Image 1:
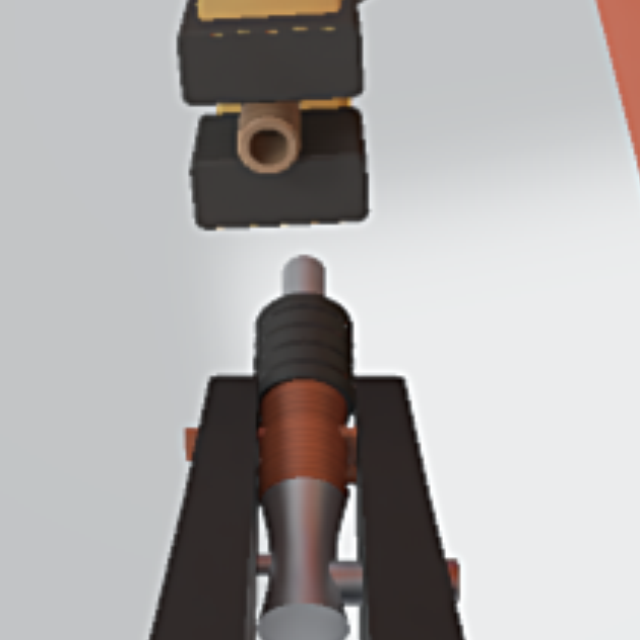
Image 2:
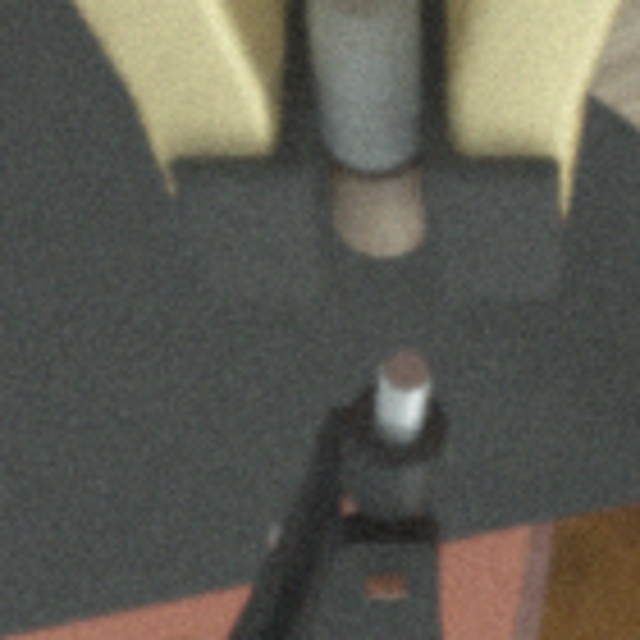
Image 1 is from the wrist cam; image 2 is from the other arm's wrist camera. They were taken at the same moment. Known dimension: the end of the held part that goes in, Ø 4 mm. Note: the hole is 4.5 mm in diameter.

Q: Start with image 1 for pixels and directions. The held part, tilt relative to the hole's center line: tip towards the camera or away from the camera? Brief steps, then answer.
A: Tip at (304, 271)
30 mm back along its center line: (303, 526)
If it were straight, that would be at (305, 484)
The difference has a component of 44.6 px away from the camera
At about 10.25 px/mm, that's 44.6 / 10.25 = 4.4 mm
Its rear end leans asin(4.4 / 30) = 8° that way, so its tip points towards the camera
Answer: towards
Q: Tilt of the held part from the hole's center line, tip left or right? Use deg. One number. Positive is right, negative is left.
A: 0
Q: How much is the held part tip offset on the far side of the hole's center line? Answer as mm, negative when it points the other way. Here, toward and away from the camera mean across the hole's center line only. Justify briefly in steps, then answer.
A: Image 1: tip at (304, 271), hole at (268, 147)
Image 2: tip at (406, 372), hole at (384, 217)
Let g be the gap along the axis, d the offset away from image 1's camera, and s the offset to the right in image 1
s ≈ 3.9 mm
In image 1 it looks 11.1 mm out along the axis: 0.43 g + 0.9 d - 0.03 s = 11.1
In image 2 it looks 12.3 mm out along the axis: 0.56 g - 0.02 d - 0.83 s = 12.3
Solving: g = 27.7 mm, d = -0.8 mm
Answer: -0.8
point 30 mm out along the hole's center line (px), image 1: (260, 289)
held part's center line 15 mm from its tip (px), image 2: (390, 464)
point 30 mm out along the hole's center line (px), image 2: (405, 431)
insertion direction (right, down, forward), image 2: [0.00, -0.33, -0.94]
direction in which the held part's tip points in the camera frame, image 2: [0.14, -0.34, -0.93]
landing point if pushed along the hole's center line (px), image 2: (386, 170)
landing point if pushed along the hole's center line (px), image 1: (303, 144)
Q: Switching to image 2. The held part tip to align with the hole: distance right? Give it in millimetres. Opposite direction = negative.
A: -0.5
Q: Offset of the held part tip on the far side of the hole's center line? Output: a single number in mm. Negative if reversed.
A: 3.9
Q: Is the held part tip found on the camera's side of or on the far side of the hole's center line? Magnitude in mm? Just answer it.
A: 3.9 mm to the far side
